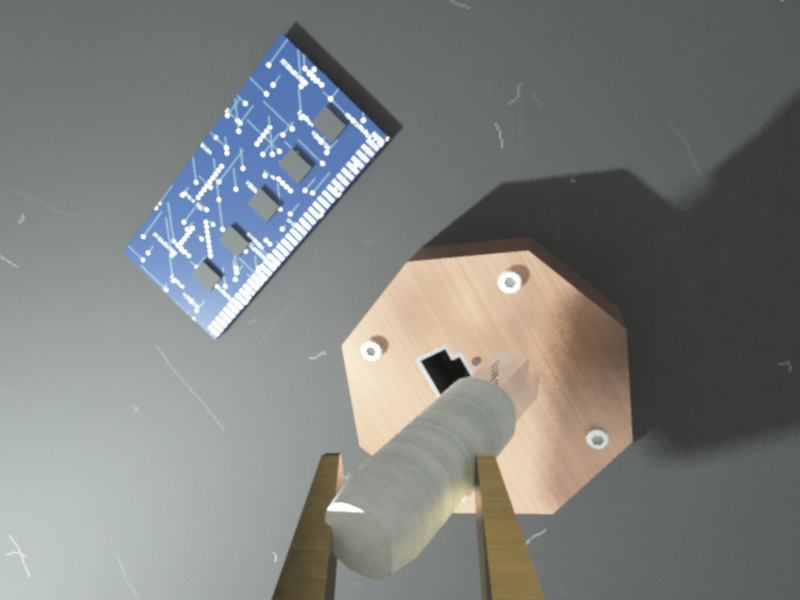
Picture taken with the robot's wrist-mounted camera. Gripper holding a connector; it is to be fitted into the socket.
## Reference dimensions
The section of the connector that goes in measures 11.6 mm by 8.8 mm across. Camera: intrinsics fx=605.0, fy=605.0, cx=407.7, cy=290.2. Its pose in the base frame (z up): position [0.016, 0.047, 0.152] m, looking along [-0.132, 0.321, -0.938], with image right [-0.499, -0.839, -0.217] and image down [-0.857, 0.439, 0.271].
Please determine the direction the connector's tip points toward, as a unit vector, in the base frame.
[-0.12, -0.32, -0.94]

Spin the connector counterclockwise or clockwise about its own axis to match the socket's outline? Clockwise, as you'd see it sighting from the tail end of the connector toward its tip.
Counterclockwise

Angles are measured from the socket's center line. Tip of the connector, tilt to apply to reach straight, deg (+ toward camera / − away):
-8°

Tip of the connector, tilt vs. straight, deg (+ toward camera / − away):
8°

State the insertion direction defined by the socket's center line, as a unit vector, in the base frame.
[0.00, 0.00, -1.00]

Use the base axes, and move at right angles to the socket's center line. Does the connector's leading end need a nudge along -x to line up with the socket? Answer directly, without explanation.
No

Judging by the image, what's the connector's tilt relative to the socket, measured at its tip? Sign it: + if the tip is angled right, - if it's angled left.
18°

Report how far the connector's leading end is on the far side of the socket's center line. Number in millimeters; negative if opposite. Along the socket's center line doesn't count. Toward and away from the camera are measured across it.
-12.0

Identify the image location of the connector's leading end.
[513, 378]

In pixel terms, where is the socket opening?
[444, 375]

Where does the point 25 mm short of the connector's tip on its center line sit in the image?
[458, 436]

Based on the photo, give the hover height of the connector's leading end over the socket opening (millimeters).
17.4 mm

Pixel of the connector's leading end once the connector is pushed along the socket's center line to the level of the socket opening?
[517, 348]

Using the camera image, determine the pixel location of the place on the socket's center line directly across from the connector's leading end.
[432, 407]
